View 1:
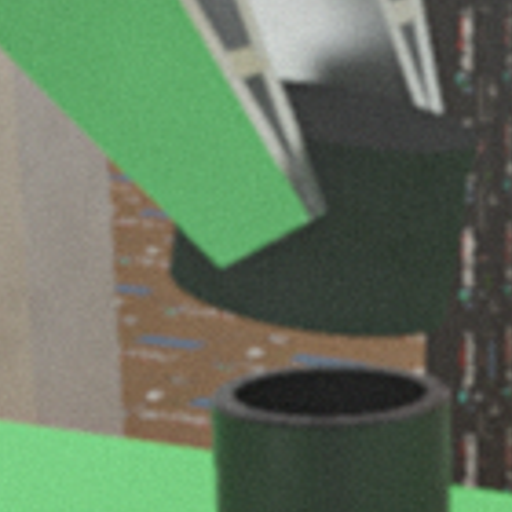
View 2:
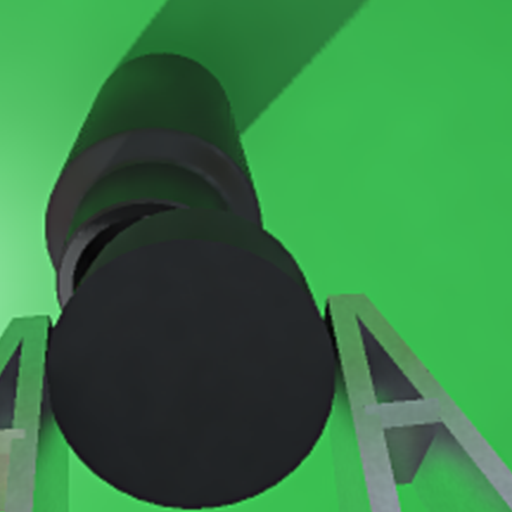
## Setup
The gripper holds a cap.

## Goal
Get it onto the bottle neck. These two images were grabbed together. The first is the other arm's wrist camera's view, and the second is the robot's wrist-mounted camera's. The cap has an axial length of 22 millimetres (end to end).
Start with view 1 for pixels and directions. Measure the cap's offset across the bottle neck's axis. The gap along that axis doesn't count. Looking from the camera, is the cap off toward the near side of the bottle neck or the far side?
Near side
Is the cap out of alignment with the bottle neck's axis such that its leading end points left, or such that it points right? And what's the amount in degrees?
left, 10°
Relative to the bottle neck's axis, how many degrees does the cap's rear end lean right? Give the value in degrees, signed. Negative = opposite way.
10
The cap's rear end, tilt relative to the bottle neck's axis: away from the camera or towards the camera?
towards
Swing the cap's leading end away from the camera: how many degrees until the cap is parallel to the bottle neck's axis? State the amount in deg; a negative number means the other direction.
-2
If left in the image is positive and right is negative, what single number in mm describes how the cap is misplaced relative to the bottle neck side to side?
+2.5 mm
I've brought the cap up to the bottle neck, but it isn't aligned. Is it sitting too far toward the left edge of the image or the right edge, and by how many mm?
The left edge, 2.5 mm
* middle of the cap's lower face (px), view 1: [307, 295]
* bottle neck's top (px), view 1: [330, 391]
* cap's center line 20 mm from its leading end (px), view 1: [333, 128]
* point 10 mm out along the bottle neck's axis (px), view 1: [328, 311]
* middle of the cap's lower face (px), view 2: [195, 325]
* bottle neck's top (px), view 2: [149, 289]
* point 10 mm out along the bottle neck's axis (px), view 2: [147, 319]
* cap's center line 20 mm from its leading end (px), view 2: [190, 377]
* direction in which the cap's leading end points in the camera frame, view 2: [-0.01, -0.24, 0.97]
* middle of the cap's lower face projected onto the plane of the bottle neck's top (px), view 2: [193, 284]
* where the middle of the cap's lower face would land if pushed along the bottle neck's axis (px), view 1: [310, 405]
